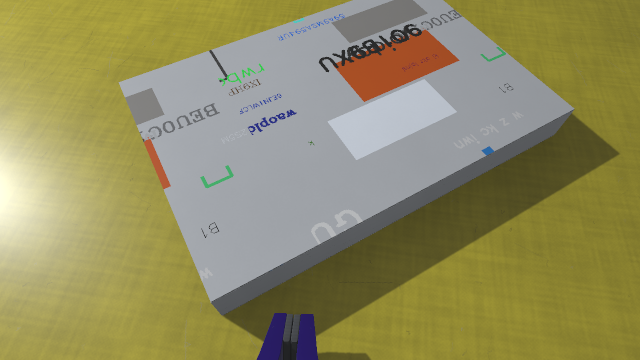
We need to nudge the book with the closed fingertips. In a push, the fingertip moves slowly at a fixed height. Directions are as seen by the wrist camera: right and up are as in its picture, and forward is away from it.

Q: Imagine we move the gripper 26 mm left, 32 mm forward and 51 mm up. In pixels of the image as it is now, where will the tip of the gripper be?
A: (241, 185)

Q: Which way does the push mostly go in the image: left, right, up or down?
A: up

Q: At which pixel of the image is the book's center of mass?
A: (340, 109)

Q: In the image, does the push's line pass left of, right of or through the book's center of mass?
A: Left of it

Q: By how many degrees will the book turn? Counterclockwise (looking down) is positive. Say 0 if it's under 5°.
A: -20

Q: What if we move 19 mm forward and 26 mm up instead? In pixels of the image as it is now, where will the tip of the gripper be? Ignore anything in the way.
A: (296, 247)

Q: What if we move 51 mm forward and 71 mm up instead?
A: (300, 146)

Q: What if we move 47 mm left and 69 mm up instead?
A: (164, 137)

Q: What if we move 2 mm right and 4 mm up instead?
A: (298, 314)

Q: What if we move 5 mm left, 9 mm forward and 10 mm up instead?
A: (281, 292)
